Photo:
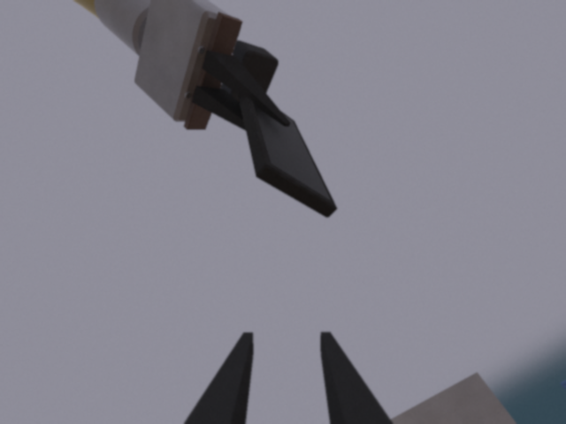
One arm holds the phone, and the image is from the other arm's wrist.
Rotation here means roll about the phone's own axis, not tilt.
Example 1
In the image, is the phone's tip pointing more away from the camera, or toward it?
toward
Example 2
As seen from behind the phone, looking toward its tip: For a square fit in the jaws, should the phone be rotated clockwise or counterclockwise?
clockwise
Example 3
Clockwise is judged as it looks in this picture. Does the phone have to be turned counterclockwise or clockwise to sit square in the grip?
counterclockwise
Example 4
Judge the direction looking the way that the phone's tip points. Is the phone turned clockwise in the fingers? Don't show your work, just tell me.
no
